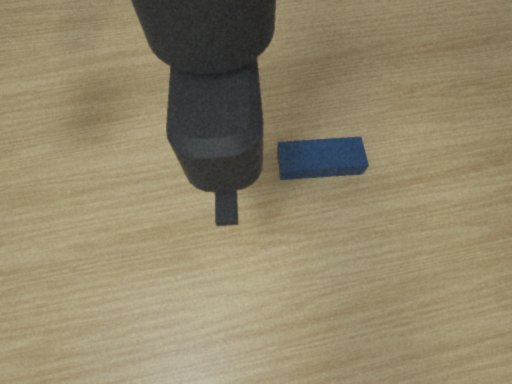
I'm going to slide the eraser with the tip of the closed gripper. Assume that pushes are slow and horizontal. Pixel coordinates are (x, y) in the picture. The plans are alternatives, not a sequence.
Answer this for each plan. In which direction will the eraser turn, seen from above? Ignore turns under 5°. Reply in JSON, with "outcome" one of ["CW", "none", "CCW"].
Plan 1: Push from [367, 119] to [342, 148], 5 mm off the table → {"outcome": "CW"}
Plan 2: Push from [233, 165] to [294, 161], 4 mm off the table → {"outcome": "none"}
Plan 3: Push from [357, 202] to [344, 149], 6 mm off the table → {"outcome": "CCW"}
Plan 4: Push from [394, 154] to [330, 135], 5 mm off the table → {"outcome": "CCW"}
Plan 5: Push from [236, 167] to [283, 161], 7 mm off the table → {"outcome": "none"}
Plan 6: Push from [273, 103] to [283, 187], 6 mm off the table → {"outcome": "CCW"}
